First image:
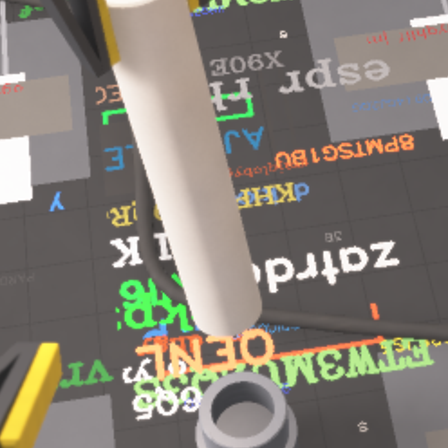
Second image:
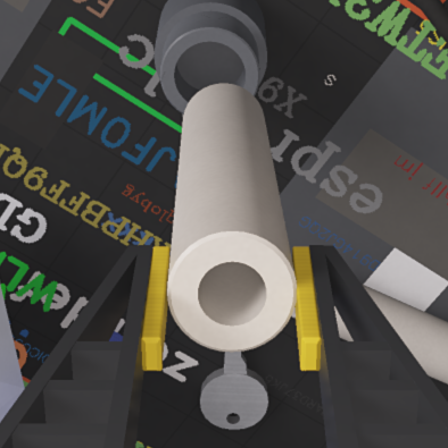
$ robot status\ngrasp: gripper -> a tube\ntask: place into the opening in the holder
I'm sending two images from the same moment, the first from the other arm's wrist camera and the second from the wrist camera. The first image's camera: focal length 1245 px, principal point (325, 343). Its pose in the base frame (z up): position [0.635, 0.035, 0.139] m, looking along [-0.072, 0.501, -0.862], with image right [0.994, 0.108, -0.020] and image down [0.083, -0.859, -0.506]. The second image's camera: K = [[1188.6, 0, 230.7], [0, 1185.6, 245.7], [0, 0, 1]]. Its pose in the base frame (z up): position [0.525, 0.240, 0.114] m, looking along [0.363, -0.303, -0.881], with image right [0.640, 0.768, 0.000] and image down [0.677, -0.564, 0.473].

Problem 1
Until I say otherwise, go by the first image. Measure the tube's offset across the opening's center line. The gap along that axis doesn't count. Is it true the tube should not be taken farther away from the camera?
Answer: Yes
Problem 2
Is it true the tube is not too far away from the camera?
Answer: No
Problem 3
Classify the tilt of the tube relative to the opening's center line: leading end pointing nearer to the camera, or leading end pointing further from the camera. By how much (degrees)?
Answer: Nearer, 8°
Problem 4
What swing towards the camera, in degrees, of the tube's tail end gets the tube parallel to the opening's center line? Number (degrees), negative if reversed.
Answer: 8
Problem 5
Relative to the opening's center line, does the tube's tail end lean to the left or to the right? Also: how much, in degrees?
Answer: Left, 4°
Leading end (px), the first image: (227, 309)
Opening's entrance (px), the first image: (242, 409)
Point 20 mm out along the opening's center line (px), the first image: (236, 370)
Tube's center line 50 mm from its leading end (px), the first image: (182, 150)
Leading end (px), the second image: (223, 123)
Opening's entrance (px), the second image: (209, 76)
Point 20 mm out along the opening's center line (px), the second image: (208, 108)
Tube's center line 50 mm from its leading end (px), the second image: (227, 197)
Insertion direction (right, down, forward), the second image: [0.00, -0.47, 0.88]
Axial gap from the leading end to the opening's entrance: 39.0 mm
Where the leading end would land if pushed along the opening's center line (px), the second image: (224, 57)
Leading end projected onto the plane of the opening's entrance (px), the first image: (240, 390)
